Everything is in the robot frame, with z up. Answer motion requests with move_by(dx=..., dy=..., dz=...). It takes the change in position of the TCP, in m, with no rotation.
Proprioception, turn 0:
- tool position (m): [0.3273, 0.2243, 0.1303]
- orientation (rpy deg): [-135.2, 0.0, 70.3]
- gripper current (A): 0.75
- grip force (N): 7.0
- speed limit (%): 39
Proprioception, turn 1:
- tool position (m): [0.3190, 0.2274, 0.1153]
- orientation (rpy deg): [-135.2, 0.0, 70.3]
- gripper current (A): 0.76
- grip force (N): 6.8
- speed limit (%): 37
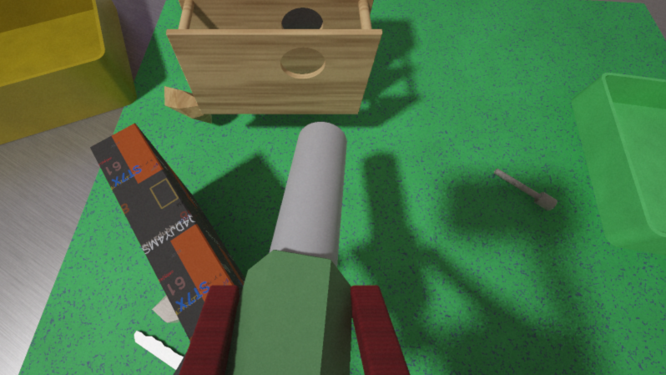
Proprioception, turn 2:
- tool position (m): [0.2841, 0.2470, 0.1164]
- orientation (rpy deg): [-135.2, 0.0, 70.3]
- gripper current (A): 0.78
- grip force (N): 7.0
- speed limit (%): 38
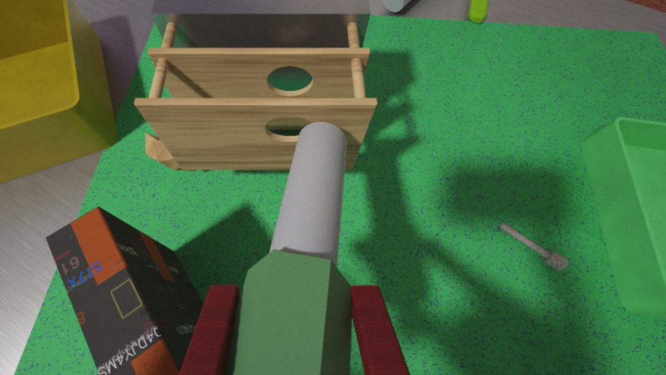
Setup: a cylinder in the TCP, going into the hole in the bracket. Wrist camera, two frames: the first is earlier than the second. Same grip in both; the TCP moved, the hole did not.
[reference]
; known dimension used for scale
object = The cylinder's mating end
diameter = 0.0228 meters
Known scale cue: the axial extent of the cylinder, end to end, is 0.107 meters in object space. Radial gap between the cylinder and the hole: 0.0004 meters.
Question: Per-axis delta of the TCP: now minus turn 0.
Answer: [-0.0432, 0.0227, -0.0139]

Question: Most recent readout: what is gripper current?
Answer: 0.78 A
